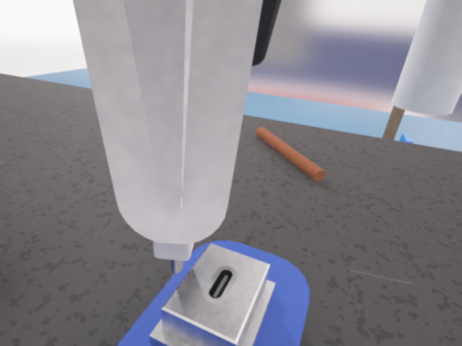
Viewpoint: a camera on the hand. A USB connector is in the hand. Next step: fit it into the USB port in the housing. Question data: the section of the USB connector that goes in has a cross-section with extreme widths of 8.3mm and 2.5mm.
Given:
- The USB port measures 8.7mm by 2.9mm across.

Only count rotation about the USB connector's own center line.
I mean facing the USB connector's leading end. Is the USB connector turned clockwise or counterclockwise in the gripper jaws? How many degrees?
5° counterclockwise
